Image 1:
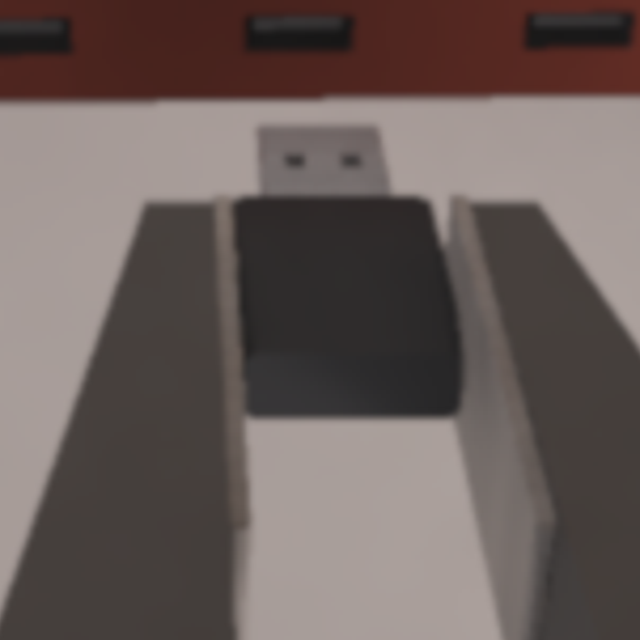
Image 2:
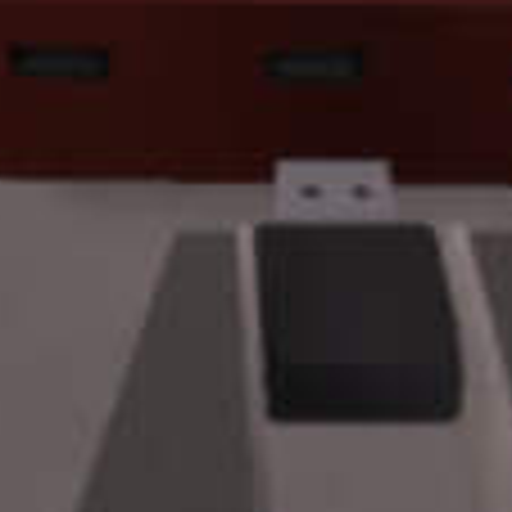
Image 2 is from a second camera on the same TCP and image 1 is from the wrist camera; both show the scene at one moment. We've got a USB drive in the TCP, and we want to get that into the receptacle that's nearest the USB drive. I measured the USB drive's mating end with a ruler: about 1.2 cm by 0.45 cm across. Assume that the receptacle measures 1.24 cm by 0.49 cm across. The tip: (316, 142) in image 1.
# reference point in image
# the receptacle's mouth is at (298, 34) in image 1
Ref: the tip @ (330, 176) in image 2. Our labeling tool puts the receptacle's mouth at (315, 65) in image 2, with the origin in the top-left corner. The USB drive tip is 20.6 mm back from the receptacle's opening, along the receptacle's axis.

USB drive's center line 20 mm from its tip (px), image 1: (337, 286)
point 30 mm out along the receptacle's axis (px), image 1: (332, 211)
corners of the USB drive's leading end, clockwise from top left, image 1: (256, 123), (378, 123), (376, 161), (255, 161)
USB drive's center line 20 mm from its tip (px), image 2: (349, 304)
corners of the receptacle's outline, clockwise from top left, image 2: (264, 48), (366, 49), (364, 83), (264, 82)
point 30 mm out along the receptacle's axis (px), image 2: (333, 227)
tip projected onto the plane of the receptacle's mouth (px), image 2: (318, 71)
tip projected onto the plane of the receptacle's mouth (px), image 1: (295, 28)
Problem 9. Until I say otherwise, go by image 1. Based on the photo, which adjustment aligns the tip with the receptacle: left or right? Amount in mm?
0 mm
